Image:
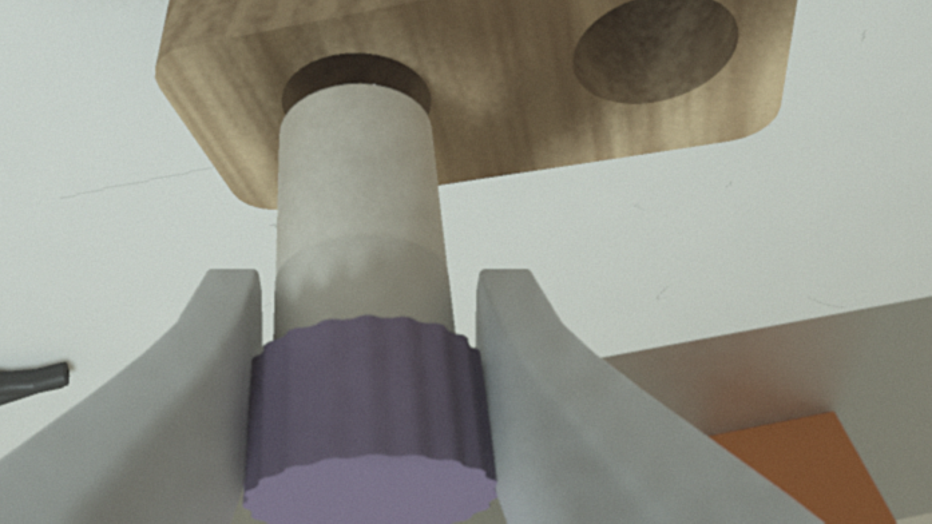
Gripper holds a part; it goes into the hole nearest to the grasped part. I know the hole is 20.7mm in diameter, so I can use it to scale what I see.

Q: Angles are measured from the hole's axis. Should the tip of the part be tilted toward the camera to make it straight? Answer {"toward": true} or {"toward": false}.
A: {"toward": true}
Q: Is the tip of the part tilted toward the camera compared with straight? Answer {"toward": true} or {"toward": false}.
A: {"toward": false}
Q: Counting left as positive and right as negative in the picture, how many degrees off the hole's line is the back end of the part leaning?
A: -2°
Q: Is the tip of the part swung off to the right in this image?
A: No.
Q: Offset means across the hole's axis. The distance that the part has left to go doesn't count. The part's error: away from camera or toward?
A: Toward the camera.
